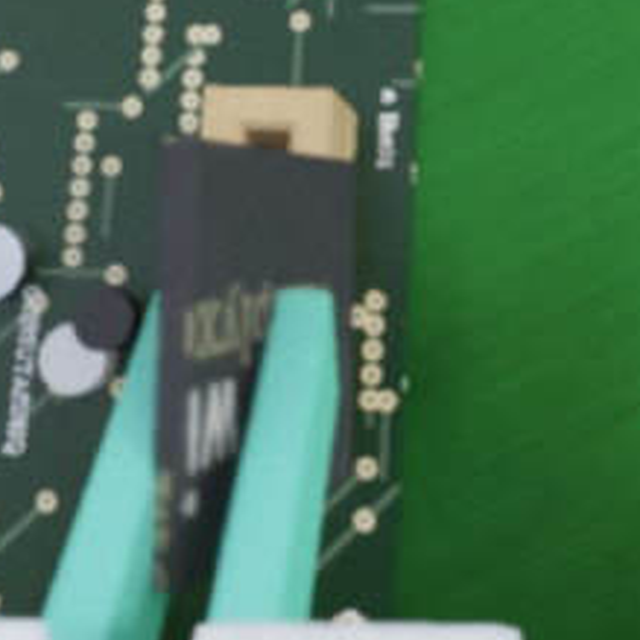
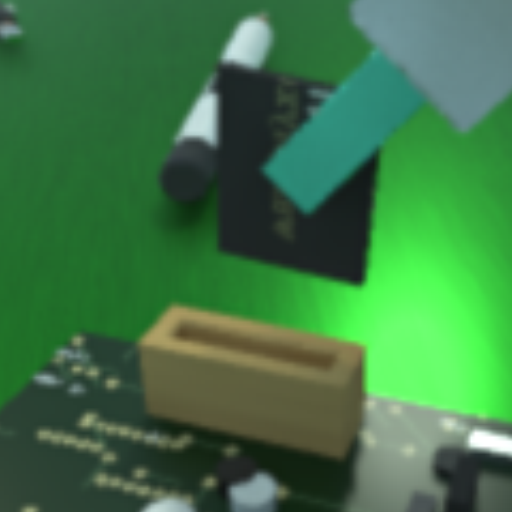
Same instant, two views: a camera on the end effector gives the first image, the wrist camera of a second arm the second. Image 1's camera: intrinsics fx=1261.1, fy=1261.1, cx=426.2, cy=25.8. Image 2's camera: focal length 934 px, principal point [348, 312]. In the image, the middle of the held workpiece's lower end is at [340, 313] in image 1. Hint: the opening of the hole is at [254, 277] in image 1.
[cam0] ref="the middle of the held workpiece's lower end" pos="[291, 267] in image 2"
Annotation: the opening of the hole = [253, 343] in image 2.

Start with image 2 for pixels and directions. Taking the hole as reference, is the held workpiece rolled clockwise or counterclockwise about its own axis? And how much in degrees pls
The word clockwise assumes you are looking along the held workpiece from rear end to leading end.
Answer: 1 degree counterclockwise
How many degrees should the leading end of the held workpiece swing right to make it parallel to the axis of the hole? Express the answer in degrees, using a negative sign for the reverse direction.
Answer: 2
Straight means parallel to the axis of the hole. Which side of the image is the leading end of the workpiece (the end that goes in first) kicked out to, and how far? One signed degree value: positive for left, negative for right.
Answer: 2°
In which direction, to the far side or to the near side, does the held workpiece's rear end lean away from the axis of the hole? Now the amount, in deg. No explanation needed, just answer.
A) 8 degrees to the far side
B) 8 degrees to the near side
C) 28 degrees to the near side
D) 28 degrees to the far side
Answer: B
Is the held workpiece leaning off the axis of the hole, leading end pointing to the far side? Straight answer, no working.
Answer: Yes
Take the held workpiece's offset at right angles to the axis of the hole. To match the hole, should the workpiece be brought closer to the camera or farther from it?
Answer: Closer
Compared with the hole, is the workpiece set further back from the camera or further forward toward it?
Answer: Further back
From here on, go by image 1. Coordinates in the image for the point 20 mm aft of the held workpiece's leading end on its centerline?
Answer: [250, 337]
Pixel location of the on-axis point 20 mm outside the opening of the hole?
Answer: [189, 265]
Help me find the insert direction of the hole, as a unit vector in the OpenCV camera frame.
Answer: [0.10, 0.24, 0.97]
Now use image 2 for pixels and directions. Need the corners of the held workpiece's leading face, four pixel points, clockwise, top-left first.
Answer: [223, 245], [366, 281], [362, 289], [218, 253]
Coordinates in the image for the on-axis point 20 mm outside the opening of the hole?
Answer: [249, 228]
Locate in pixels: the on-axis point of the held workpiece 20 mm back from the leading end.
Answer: [296, 157]
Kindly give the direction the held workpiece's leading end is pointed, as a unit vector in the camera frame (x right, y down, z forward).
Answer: [-0.07, 0.76, 0.65]
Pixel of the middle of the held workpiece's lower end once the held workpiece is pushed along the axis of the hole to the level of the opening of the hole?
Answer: [292, 316]
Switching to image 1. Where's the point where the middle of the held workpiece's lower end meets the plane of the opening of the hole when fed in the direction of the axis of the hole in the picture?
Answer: [358, 315]
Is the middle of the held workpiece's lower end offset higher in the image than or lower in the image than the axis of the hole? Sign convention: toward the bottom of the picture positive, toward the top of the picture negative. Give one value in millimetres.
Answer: 3
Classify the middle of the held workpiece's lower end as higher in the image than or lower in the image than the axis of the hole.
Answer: Lower
